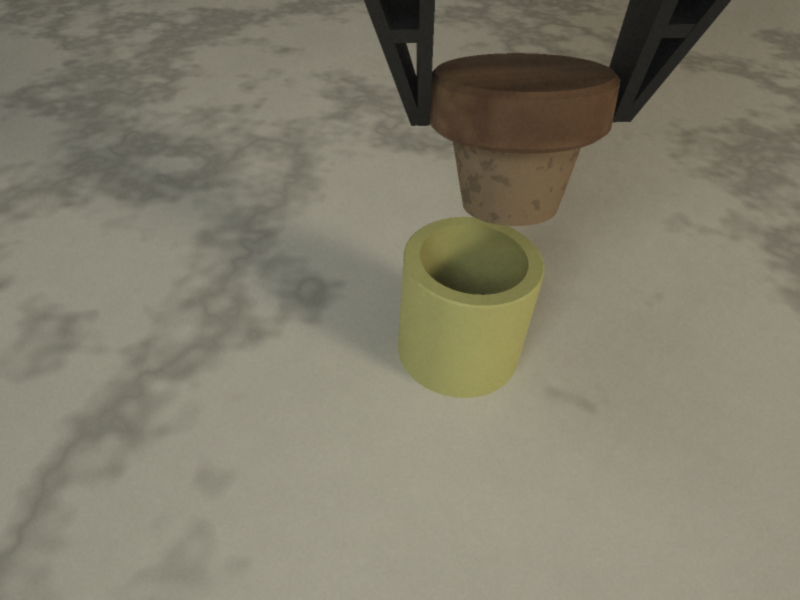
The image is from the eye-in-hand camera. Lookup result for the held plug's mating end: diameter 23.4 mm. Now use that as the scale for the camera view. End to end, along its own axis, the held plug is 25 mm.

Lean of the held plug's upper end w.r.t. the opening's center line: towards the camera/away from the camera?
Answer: away
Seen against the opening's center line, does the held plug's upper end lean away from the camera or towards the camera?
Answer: away
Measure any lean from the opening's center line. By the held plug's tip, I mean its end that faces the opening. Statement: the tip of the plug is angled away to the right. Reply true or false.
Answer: true
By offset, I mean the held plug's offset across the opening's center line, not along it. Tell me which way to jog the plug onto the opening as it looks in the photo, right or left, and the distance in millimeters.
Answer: Left, 5.2 millimeters
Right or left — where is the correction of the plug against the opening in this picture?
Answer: Left
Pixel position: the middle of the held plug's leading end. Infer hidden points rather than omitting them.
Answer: [509, 205]
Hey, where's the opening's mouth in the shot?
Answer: [473, 257]
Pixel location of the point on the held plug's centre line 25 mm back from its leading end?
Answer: [522, 73]
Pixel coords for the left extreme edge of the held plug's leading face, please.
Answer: [463, 201]
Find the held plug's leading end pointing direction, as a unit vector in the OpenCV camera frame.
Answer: [0.02, 0.83, 0.56]
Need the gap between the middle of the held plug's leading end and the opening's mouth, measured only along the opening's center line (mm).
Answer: 13.9 mm
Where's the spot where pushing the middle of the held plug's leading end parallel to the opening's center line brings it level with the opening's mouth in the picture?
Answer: [498, 258]
